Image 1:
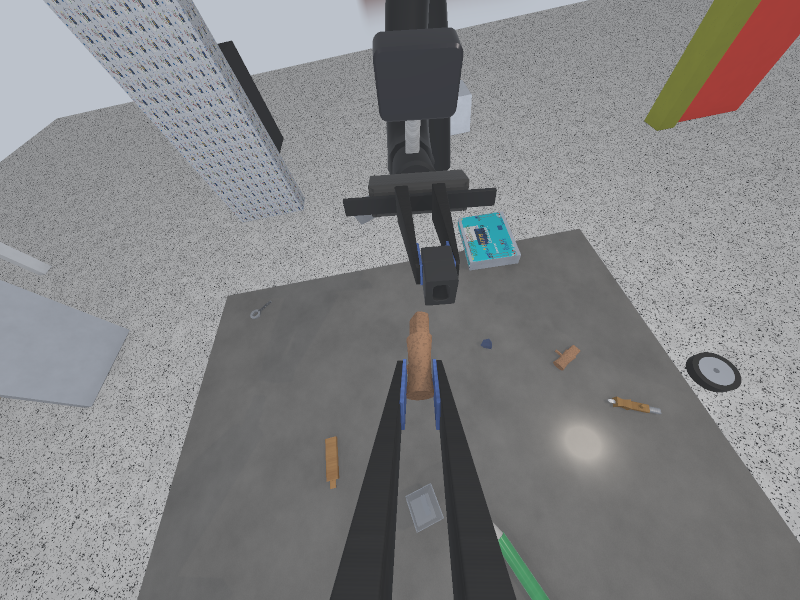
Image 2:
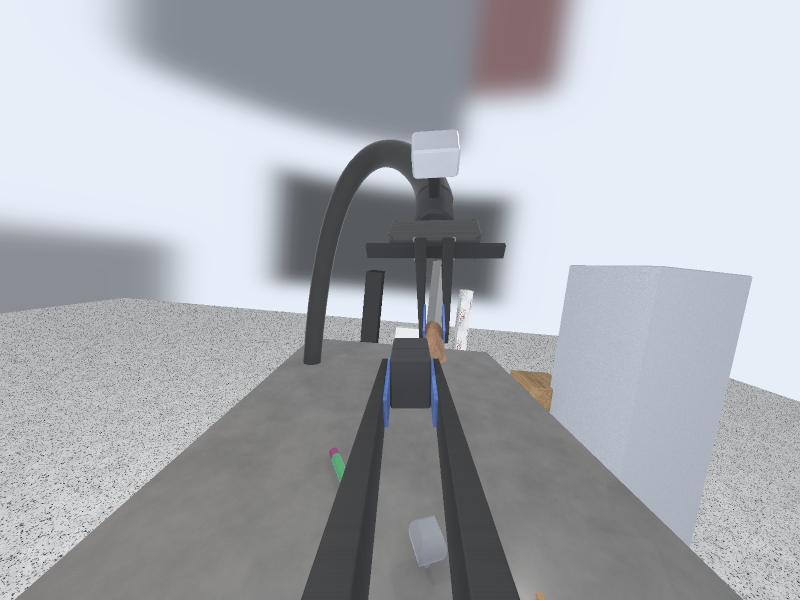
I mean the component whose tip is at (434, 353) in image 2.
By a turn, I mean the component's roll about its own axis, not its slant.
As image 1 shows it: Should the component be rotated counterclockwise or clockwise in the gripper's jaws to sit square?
counterclockwise
